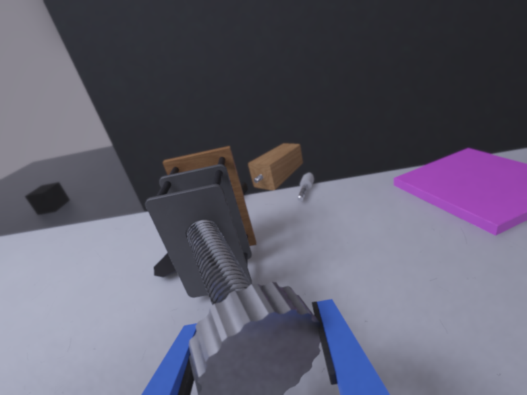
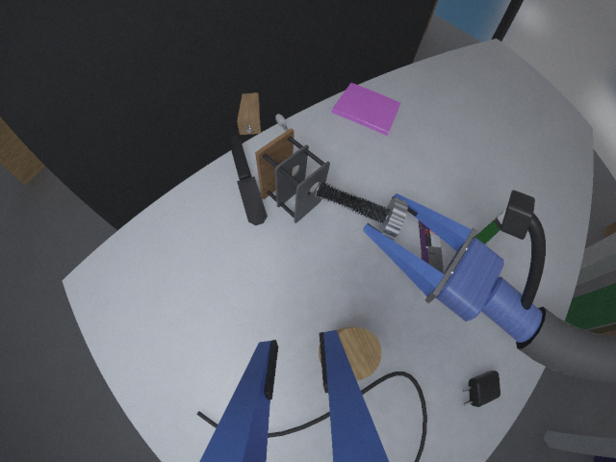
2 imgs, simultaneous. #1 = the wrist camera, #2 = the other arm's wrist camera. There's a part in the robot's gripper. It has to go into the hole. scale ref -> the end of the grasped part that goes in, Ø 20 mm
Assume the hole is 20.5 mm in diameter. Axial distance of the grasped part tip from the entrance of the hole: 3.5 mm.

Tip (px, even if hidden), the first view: (202, 232)
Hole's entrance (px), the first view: (201, 234)
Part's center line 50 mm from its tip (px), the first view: (226, 283)
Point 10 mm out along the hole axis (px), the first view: (199, 244)
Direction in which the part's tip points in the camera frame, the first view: [-0.40, -0.39, 0.83]
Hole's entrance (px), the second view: (314, 189)
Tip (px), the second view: (317, 188)
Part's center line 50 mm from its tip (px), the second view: (360, 206)
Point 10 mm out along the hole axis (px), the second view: (320, 194)
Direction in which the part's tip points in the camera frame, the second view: [-0.92, -0.38, 0.08]
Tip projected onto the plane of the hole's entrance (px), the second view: (315, 186)
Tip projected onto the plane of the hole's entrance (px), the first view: (203, 229)
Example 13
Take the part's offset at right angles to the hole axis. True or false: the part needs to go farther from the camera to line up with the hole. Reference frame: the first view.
True
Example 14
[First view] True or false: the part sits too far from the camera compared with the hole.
False
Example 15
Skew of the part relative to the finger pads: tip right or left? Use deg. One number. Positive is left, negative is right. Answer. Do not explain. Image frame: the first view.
+22
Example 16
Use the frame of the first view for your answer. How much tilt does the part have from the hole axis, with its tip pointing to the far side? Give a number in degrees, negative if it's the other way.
+10
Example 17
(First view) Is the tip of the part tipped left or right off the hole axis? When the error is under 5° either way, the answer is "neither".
Left
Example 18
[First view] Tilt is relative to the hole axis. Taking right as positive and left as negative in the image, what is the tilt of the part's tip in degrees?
-20°
